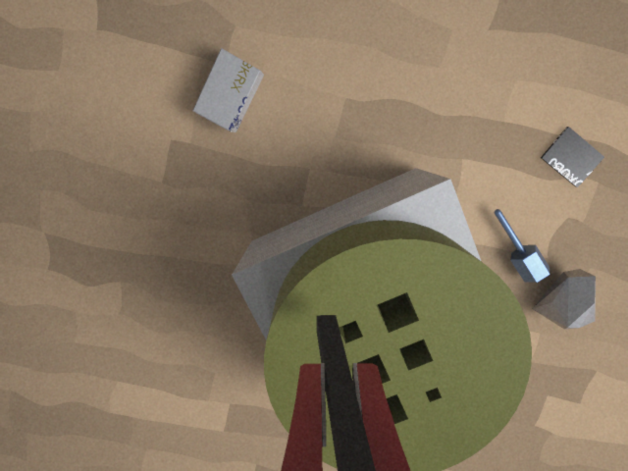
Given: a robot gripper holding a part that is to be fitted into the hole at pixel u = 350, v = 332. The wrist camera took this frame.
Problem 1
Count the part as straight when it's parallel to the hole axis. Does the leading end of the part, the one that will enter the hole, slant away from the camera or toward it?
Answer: toward

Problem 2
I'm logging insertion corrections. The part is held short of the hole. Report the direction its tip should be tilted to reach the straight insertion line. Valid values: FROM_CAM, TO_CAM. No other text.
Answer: FROM_CAM

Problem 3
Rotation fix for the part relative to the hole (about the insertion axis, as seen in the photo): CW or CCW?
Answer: CCW

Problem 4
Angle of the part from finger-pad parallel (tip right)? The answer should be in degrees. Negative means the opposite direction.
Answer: -4

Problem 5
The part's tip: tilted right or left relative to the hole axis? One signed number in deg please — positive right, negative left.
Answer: -4

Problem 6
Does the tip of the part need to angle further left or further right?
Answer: Further right

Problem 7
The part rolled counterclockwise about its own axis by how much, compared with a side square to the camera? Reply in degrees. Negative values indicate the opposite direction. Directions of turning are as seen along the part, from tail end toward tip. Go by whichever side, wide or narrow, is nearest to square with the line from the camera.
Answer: -11

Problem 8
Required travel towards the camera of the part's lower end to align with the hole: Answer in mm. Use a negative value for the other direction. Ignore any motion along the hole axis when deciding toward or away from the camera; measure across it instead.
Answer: -12

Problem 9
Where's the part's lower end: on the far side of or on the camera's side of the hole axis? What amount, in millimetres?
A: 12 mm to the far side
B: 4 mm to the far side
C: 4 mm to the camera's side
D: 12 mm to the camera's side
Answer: D

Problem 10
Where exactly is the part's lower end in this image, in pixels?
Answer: [326, 323]

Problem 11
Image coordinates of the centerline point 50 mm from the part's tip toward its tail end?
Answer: [344, 415]

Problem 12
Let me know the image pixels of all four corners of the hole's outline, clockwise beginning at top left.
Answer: [337, 327], [355, 320], [363, 336], [345, 343]

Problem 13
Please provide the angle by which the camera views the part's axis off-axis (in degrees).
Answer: 30°

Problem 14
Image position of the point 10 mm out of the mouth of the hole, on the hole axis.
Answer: [352, 343]

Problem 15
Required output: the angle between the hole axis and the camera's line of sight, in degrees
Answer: 27°

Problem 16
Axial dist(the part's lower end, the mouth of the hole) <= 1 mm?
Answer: No

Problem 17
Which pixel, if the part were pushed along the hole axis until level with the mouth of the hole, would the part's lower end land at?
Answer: [325, 309]
